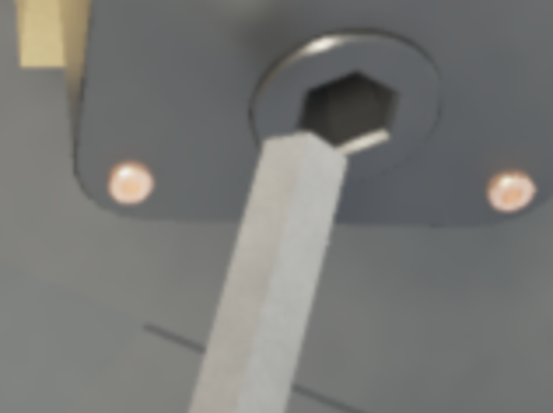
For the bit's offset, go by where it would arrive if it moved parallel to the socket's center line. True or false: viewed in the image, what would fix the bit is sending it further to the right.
True
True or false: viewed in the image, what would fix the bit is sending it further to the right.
True
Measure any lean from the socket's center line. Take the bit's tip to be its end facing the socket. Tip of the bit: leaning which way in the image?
Right
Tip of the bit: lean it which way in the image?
Left
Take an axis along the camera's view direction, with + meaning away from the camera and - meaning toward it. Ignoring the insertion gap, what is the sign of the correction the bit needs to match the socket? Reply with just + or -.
+
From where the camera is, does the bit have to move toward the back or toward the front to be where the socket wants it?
back
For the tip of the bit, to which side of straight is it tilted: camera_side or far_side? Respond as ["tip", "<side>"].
["tip", "camera_side"]
